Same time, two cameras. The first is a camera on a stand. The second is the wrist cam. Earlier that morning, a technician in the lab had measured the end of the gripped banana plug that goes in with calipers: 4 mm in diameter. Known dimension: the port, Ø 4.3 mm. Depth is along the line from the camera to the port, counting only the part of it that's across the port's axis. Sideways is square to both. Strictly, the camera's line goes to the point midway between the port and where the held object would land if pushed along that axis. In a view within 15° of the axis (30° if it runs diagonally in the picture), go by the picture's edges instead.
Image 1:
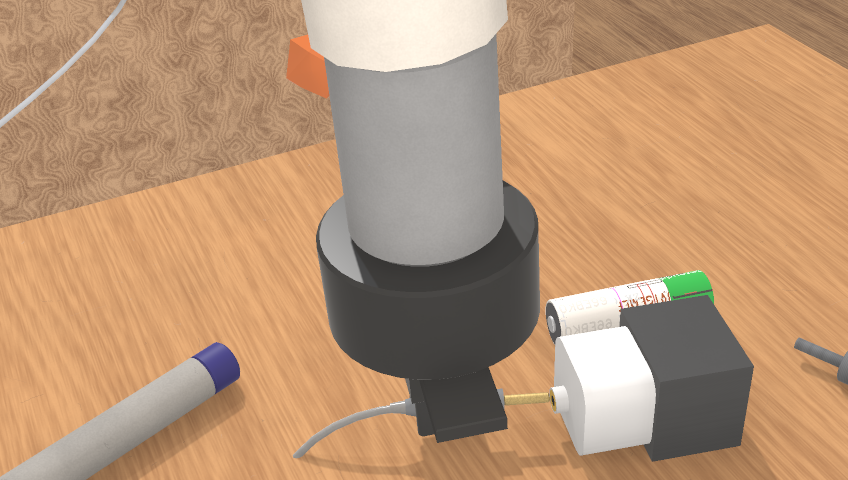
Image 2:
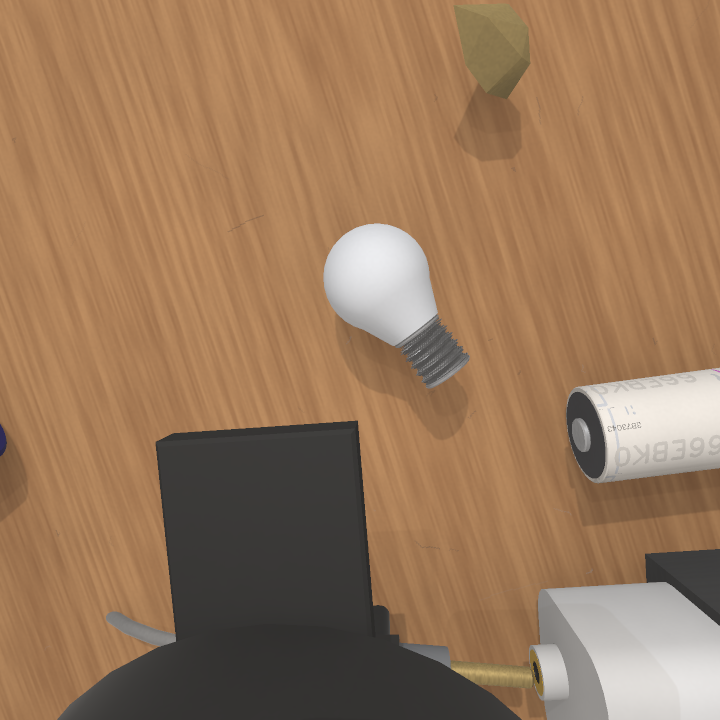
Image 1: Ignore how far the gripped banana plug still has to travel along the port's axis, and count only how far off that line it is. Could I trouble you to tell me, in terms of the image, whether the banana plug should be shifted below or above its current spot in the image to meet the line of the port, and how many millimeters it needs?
Below, 1.5 mm

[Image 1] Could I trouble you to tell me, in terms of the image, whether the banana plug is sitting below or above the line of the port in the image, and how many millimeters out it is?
Above, 1.5 mm

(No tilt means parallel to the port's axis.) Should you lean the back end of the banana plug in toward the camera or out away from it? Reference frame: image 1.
toward

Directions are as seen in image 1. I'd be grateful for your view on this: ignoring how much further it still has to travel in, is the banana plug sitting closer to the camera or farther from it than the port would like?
closer

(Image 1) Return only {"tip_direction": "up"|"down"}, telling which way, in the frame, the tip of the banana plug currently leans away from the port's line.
{"tip_direction": "down"}

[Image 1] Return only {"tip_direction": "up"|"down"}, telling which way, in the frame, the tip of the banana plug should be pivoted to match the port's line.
{"tip_direction": "up"}

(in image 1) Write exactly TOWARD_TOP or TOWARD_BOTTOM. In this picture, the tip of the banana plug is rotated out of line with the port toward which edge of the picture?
TOWARD_BOTTOM
